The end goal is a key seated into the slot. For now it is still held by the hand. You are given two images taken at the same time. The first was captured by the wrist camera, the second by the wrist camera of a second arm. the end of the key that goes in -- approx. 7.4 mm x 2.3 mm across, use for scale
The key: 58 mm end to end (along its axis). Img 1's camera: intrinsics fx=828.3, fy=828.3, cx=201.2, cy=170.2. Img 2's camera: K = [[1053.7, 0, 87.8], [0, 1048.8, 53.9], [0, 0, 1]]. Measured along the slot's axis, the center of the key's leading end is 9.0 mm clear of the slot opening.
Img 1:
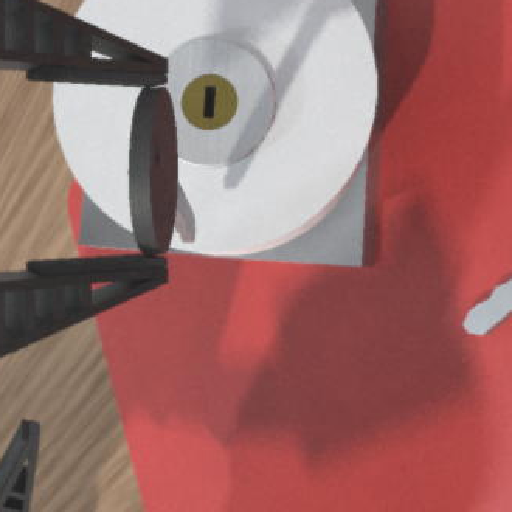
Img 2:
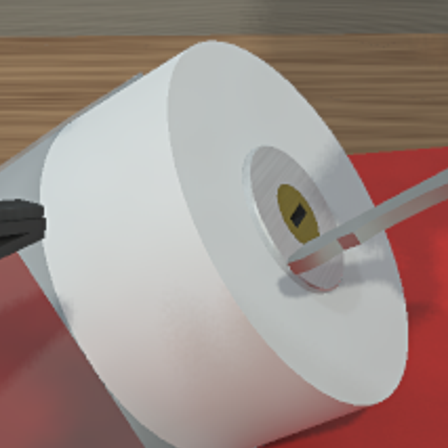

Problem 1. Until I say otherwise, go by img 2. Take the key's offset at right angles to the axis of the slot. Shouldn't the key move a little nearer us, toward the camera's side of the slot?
No
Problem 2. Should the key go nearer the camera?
No
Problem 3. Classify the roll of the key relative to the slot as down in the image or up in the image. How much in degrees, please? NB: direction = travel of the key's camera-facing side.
3.4° down
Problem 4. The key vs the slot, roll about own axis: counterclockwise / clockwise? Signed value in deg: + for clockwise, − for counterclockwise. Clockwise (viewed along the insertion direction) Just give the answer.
-3.4
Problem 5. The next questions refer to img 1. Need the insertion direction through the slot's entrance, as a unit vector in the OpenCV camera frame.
[0.14, 0.12, 0.98]
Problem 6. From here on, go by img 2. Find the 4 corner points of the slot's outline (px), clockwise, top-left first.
(299, 202), (306, 213), (296, 228), (289, 217)
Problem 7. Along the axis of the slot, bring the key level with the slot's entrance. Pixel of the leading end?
(247, 286)
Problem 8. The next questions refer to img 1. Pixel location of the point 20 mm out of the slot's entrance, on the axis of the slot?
(196, 82)
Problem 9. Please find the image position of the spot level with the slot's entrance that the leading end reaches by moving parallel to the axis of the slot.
(196, 236)
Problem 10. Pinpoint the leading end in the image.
(190, 235)
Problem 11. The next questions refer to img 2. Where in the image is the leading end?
(291, 266)
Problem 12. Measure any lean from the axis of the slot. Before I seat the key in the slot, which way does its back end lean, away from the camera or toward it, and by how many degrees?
Away from the camera, by 11.0 degrees.
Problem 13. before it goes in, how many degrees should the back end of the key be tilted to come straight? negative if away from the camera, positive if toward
+11.0°
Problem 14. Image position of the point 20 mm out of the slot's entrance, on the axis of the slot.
(387, 171)
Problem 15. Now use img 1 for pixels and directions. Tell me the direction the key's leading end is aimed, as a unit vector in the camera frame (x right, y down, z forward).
[0.12, 0.31, 0.94]
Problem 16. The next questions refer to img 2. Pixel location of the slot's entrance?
(298, 215)
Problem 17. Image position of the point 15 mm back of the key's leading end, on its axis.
(372, 224)
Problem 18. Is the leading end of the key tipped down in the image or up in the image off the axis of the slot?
Down
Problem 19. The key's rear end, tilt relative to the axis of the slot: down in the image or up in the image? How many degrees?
2.3° up
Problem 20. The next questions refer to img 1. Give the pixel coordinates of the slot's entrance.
(209, 102)
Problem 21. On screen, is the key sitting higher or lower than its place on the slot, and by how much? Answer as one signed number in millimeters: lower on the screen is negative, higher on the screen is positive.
-31 mm
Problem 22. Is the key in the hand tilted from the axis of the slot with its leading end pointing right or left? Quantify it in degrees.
1.4° left
